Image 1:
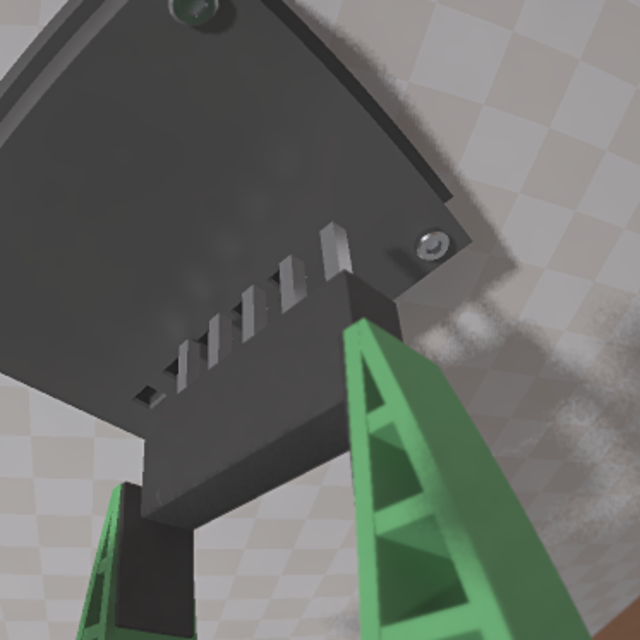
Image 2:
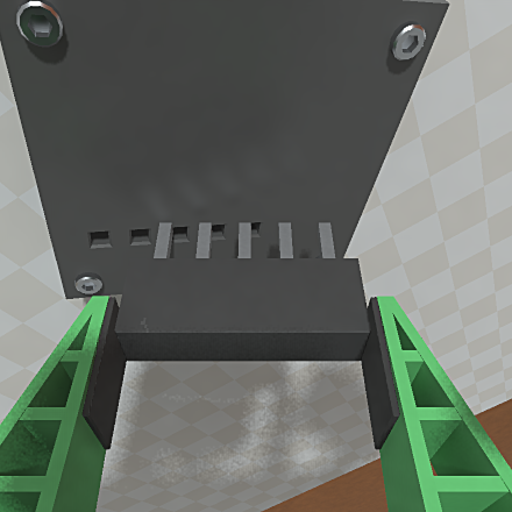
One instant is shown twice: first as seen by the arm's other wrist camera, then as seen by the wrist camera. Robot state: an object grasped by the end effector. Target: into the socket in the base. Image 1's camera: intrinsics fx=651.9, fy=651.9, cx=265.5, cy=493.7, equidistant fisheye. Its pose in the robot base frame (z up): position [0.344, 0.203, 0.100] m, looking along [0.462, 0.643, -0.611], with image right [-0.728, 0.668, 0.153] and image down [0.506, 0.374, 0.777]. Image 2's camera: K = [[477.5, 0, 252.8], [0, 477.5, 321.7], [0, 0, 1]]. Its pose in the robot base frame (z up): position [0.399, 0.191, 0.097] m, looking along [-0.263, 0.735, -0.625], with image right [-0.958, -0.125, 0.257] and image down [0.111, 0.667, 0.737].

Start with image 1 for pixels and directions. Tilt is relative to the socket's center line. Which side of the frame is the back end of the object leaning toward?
Left
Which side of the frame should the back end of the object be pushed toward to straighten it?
Right
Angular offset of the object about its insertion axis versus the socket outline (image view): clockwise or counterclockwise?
counterclockwise
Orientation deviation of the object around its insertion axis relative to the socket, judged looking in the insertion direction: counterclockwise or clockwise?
counterclockwise
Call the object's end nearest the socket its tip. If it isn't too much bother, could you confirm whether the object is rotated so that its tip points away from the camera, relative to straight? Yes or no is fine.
No
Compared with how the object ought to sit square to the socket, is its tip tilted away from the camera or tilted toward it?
Toward it
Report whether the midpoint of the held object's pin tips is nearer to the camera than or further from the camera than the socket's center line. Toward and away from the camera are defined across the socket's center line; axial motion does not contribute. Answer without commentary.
nearer
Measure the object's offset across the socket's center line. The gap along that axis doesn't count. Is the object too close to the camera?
Yes.
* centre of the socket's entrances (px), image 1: x=213, y=340
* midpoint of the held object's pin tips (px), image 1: x=253, y=292
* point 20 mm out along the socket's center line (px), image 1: x=235, y=433
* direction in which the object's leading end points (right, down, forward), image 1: [-0.03, -0.91, 0.41]
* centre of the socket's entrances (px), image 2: x=179, y=234
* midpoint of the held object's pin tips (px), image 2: x=245, y=227
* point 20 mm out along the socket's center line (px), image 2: x=196, y=308
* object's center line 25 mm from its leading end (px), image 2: x=243, y=326
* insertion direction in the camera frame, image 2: [-0.25, -0.79, 0.56]
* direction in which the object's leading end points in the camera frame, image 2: [0.00, -0.80, 0.60]
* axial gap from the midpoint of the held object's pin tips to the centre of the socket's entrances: 4.4 mm
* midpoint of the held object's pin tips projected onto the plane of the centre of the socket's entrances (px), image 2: x=240, y=212
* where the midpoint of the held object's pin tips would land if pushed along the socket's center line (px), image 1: x=248, y=275
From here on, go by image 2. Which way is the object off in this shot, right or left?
It's off to the right.
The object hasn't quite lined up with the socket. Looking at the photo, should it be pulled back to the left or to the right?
It should be pulled back to the left.
